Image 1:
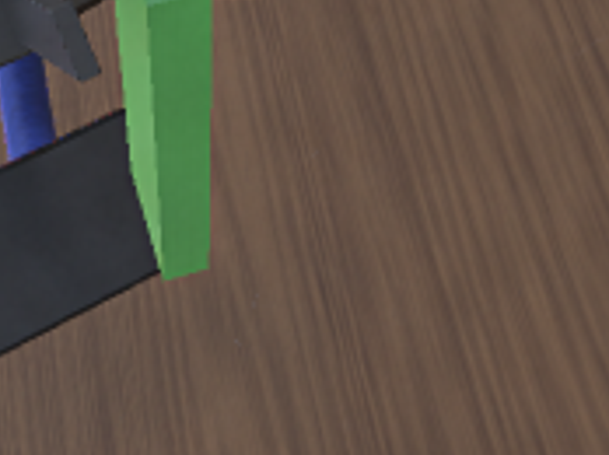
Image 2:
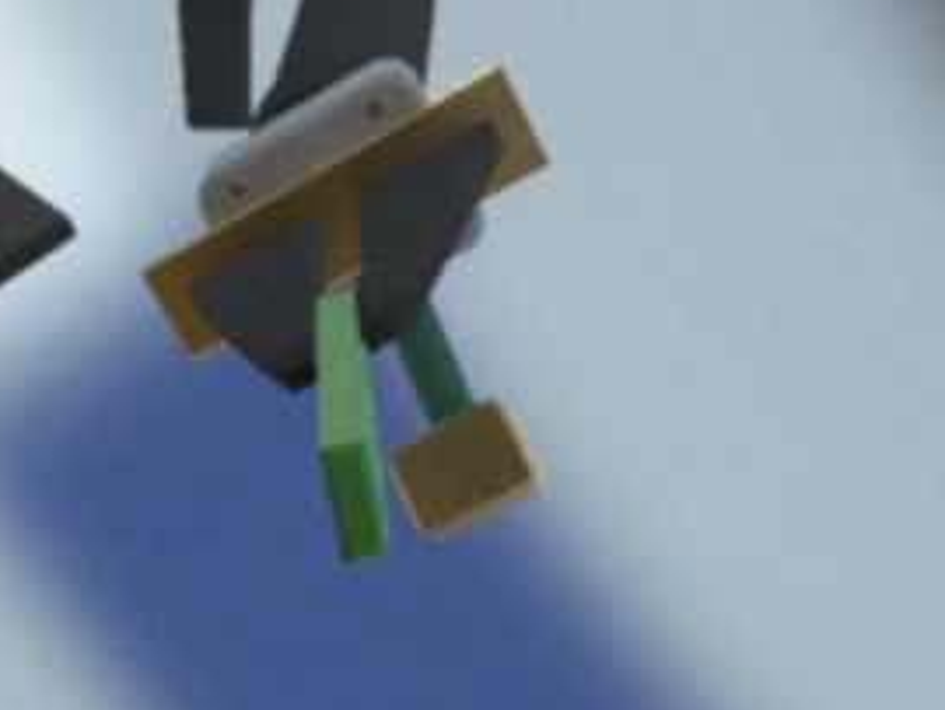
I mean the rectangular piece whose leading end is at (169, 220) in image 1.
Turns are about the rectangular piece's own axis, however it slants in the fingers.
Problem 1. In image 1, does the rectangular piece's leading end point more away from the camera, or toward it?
Away
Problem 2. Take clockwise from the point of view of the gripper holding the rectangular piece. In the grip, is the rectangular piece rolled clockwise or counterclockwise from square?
Counterclockwise
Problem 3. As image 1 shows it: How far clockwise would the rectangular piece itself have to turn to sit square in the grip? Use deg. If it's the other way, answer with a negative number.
+17.5
